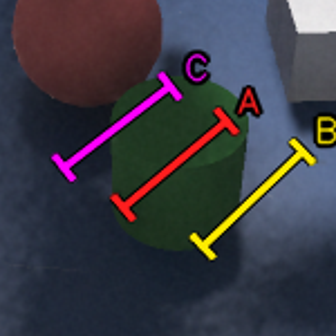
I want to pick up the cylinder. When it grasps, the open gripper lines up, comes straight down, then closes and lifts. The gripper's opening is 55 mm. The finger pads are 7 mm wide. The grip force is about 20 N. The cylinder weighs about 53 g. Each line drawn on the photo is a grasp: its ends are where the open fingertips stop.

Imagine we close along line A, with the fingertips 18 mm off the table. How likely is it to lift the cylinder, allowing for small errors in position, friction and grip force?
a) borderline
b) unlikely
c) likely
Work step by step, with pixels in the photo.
Open fingertips: (123, 207) and (226, 121)
Way in: clear.
The fingers overlap it by 20 mm from their tips.
Width at the pads: 43 mm
Once gripped, the pads press on it head-on.
Weight: about 53 g
Center of mass: (177, 162), 1 mm horizontally from the middle of where it's gripped
The pads can hold that.
Answer: c
